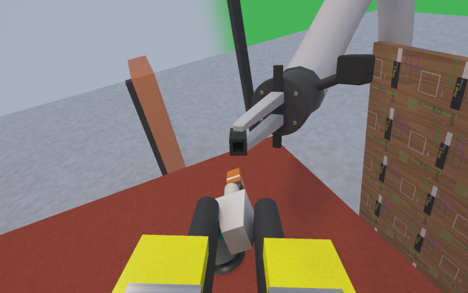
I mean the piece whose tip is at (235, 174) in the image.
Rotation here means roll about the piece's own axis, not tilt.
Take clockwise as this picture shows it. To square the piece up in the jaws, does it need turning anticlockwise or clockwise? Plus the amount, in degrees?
Clockwise, 21 degrees
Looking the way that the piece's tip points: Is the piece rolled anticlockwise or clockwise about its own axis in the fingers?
Anticlockwise
